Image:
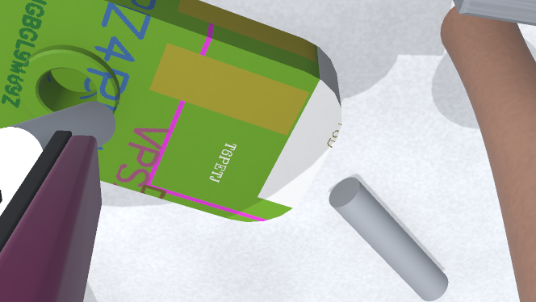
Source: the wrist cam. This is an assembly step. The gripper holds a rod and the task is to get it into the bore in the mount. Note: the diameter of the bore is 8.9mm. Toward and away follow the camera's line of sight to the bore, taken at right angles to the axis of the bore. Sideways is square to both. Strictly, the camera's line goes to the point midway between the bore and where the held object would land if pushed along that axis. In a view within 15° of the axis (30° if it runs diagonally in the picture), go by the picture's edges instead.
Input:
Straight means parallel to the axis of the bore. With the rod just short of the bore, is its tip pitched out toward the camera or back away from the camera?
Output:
Back away from the camera
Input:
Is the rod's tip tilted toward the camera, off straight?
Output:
No.
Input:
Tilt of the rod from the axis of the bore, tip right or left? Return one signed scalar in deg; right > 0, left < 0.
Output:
13
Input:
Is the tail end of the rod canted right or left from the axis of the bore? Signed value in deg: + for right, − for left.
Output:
-13
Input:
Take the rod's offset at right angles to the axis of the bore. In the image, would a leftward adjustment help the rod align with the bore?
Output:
Yes
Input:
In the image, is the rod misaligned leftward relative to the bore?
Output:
No
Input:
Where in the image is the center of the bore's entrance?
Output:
(67, 94)
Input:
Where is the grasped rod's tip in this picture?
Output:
(92, 124)
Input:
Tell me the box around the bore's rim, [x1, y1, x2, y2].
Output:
[37, 69, 96, 117]
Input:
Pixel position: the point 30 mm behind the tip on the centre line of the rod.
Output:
(18, 156)
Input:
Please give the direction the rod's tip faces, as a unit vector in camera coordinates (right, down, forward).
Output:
[0.00, -0.06, 1.00]
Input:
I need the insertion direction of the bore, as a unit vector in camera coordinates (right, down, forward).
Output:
[-0.01, -0.55, 0.84]
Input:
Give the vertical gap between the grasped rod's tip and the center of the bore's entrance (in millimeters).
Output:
4.8 mm
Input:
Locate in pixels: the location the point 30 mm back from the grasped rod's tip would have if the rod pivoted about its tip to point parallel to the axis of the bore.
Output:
(37, 280)
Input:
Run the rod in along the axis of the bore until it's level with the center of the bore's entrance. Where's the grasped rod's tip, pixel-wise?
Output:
(99, 105)
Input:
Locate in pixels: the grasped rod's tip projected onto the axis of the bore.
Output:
(59, 112)
